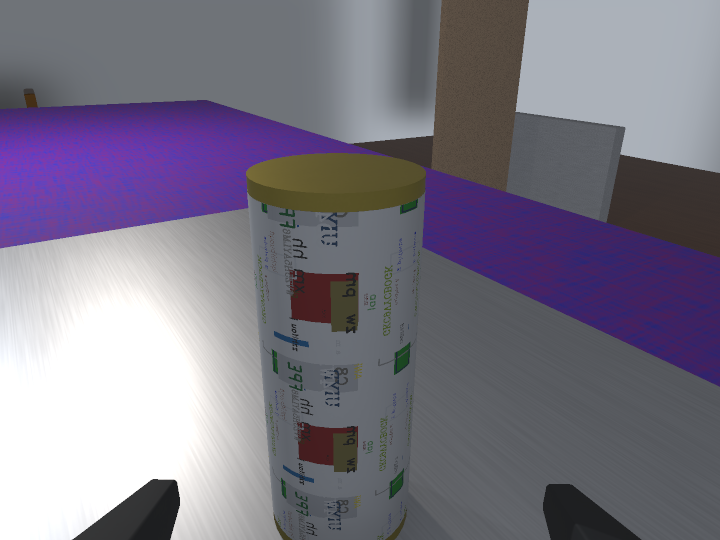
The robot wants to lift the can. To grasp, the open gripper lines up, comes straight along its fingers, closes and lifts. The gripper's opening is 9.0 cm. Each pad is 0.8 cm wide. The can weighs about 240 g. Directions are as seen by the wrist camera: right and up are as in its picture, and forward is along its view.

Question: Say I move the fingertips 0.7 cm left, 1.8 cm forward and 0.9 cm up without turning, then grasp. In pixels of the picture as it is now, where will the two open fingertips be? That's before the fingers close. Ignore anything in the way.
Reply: (175, 430) and (495, 434)

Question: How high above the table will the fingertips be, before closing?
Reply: 6.8 cm

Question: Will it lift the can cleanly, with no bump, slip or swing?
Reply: No.
